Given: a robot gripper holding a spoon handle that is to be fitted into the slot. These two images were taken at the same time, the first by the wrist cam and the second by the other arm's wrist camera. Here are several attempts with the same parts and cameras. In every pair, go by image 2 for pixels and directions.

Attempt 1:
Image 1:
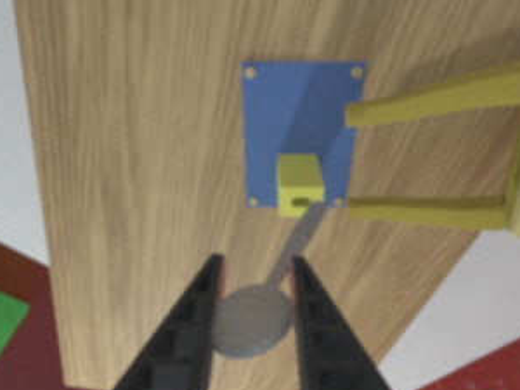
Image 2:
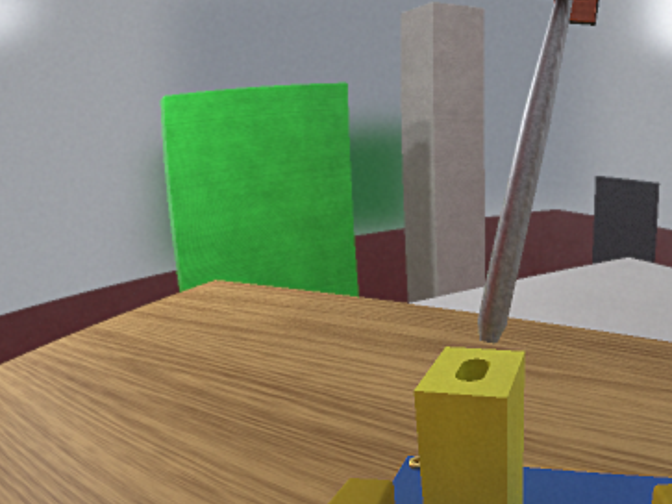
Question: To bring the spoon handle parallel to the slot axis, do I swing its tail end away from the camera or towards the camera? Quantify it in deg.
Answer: Towards, 17 degrees
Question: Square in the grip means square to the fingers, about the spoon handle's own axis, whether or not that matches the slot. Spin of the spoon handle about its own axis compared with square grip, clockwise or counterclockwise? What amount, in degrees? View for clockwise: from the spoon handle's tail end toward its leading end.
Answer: Clockwise, 2 degrees
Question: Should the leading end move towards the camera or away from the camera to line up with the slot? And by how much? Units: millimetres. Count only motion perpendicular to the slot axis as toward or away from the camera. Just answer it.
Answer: Away, 11.7 mm
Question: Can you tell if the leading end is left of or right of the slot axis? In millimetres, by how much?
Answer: Right, 3.5 mm
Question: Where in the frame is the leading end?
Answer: [488, 341]

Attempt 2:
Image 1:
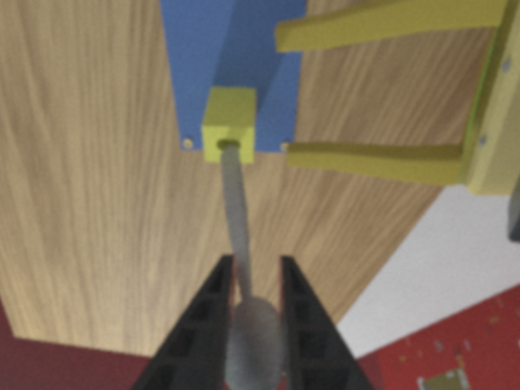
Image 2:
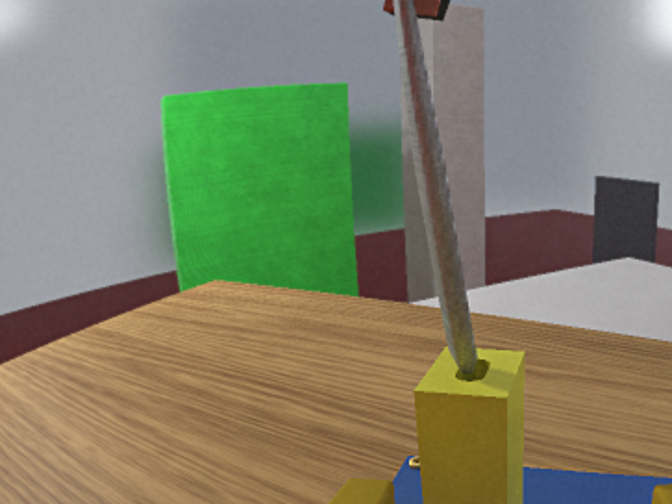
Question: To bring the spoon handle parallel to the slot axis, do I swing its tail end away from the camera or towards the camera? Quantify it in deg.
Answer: Away, 6 degrees
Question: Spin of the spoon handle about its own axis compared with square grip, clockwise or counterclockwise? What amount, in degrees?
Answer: Counterclockwise, 29 degrees
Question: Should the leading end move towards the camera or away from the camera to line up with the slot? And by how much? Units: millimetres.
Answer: Towards, 0.3 mm
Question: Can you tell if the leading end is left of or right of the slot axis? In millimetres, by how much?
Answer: Left, 1.9 mm
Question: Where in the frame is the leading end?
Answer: [465, 367]

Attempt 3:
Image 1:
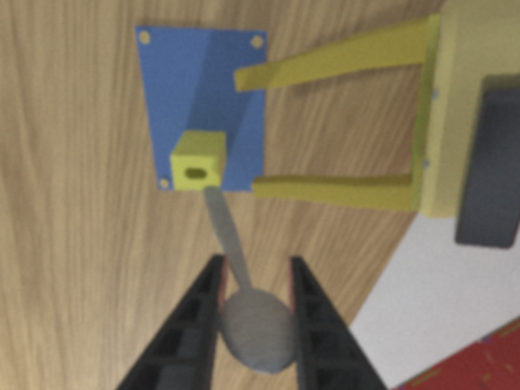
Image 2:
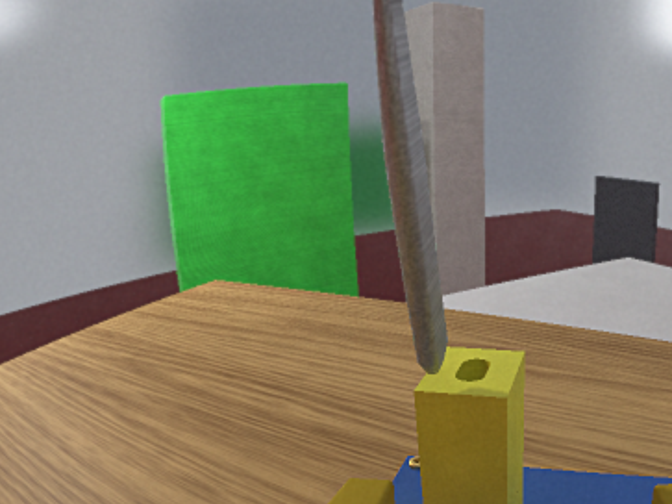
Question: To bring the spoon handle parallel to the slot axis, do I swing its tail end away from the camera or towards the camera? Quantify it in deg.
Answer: Away, 14 degrees
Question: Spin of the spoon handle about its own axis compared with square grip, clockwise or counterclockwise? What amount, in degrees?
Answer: Clockwise, 1 degree
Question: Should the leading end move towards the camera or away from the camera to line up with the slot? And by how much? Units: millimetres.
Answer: Away, 6.8 mm
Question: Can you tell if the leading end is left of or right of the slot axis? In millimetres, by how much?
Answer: Left, 8.6 mm
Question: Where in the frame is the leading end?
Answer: [435, 365]
